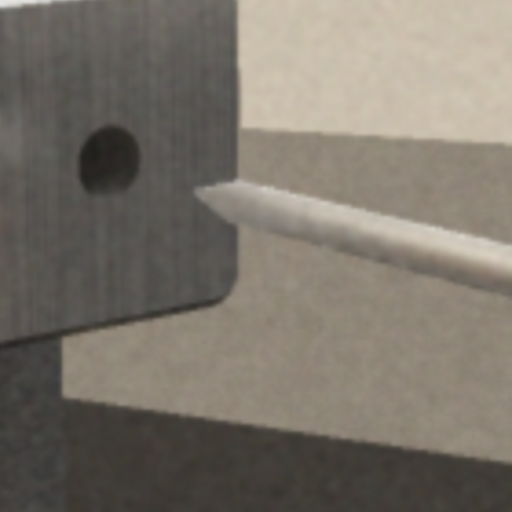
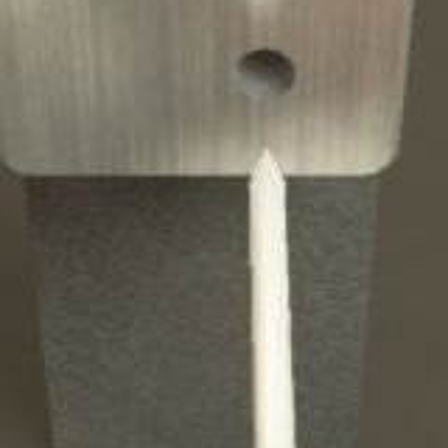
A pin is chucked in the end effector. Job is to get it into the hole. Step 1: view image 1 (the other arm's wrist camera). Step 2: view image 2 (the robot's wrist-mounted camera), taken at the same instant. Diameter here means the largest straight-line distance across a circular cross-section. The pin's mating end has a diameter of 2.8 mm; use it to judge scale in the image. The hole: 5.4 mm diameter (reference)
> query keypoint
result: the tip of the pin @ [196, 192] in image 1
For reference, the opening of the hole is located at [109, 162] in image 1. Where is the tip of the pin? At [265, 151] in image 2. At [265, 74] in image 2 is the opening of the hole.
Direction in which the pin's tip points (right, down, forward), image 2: [0.00, -0.69, 0.73]
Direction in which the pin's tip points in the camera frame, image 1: [-0.44, -0.16, 0.88]
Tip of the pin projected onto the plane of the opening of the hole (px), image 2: [263, 78]
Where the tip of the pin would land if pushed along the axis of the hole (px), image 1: [108, 169]
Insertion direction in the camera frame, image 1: [-0.44, -0.16, 0.88]
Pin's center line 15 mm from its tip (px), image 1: [352, 231]
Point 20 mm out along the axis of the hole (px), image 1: [298, 209]
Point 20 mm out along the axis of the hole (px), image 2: [269, 227]
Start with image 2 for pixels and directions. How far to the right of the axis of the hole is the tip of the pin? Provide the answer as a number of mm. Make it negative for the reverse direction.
-0.1
